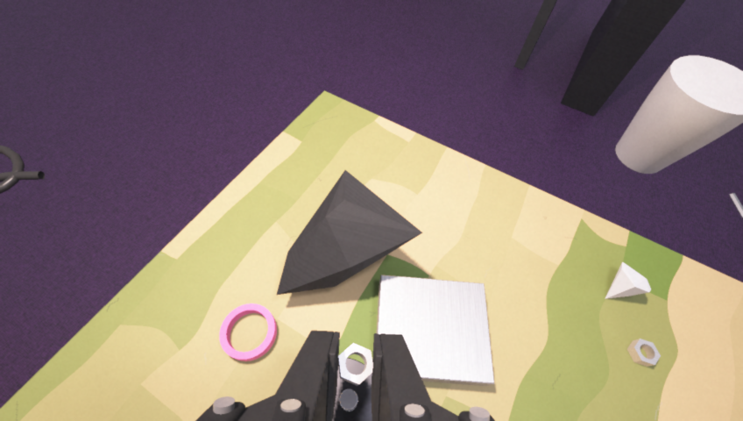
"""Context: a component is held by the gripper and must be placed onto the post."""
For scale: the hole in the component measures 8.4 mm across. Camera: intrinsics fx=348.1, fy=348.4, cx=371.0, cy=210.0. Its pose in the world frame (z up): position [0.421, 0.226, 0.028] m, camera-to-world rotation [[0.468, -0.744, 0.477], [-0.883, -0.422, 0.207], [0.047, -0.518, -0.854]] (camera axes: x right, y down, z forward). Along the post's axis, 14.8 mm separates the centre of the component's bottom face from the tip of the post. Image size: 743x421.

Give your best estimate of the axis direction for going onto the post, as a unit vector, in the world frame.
[0.00, 0.00, -1.00]
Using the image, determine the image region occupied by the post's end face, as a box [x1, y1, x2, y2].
[339, 389, 357, 409]
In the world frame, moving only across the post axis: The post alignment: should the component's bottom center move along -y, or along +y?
-y
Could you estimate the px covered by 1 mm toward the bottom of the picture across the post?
2.7
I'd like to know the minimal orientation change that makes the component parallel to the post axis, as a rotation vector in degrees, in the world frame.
[-5, -3, 0]
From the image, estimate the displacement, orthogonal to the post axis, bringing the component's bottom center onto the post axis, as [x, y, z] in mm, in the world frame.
[-11.0, -3.5, 0.0]
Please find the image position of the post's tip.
(348, 399)
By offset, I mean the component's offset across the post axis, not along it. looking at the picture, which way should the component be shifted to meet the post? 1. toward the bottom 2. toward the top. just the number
1
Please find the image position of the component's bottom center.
(354, 365)
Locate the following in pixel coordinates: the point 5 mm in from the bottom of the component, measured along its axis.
(355, 363)
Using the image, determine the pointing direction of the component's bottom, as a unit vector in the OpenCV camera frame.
[-0.15, 0.51, 0.85]
